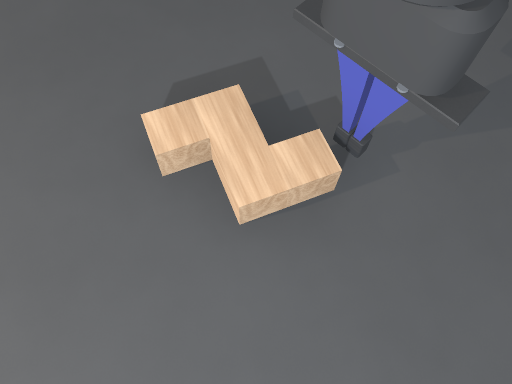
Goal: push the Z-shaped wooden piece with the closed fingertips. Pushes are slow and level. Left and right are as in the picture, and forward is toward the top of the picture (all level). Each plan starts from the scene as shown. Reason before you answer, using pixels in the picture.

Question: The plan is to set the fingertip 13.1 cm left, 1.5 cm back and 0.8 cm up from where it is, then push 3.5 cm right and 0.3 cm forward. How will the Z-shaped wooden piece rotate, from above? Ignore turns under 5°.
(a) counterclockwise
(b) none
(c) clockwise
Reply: Center of mass: [239, 153]
Path: [118, 156] to [182, 152]
Looking along the push, its line passes 0.1 cm right of the center of mass.
That leaves almost no lever to turn it.
Answer: b

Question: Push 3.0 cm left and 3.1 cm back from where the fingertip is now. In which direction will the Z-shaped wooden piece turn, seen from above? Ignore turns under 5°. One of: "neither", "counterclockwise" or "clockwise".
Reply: Center of mass: [239, 153]
Path: [349, 144] to [300, 191]
Looking along the push, its line passes 4.0 cm left of the center of mass.
Pushing on the left turns it clockwise.
Answer: clockwise

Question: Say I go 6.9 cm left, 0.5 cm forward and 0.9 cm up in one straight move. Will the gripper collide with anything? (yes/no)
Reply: Path of the gripper's tip: [349, 144] to [232, 126]
Height above the table: 0.9 cm to 1.8 cm
After 1.5 cm, a finger hits the Z-shaped wooden piece at [315, 141].
Answer: yes

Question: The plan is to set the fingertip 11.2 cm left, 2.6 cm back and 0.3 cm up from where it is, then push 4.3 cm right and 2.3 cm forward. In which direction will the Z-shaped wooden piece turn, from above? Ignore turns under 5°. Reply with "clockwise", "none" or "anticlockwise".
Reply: Center of mass: [239, 153]
Path: [152, 179] to [230, 143]
Looking along the push, its line passes 0.7 cm left of the center of mass.
Pushing on the left turns it clockwise.
Answer: clockwise

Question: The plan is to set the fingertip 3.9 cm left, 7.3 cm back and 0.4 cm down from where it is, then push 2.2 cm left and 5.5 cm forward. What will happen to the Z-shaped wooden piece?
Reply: Center of mass: [239, 153]
Path: [286, 266] to [245, 172]
The line of the push goes through the center of mass.
That leaves almost no lever to turn it.
Answer: It slides along with almost no turn.

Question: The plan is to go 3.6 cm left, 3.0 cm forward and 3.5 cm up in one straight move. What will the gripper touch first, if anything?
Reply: Path of the gripper's tip: [349, 144] to [292, 61]
Height above the table: 0.9 cm to 4.4 cm
Nothing is in the way.
Answer: Nothing
